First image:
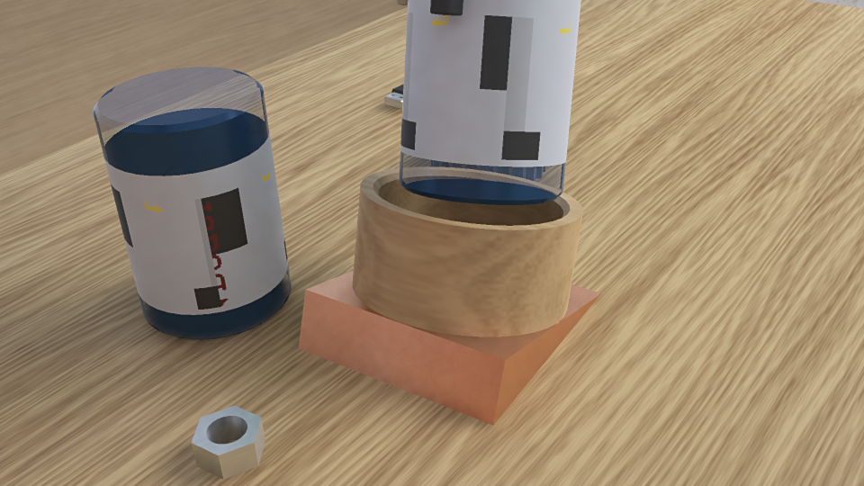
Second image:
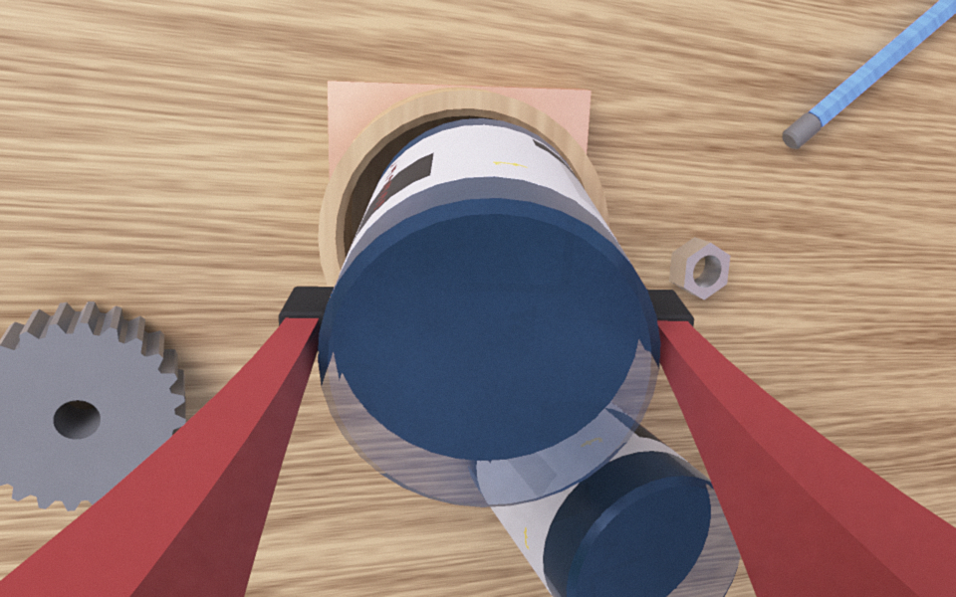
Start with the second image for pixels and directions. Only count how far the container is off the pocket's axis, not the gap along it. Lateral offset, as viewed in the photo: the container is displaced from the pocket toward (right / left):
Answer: Right
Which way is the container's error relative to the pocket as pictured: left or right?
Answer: Right
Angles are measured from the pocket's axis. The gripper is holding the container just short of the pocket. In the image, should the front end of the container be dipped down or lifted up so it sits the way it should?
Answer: down
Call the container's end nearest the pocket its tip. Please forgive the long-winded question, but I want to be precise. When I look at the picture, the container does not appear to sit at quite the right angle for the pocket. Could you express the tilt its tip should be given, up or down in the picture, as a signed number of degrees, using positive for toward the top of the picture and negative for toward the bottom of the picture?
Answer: -5°
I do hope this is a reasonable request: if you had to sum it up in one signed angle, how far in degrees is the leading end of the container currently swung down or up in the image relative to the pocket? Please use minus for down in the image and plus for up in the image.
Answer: +5°
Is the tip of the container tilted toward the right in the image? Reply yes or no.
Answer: yes
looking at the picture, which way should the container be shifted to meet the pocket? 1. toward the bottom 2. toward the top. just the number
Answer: 1
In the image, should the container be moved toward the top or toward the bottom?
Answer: Bottom
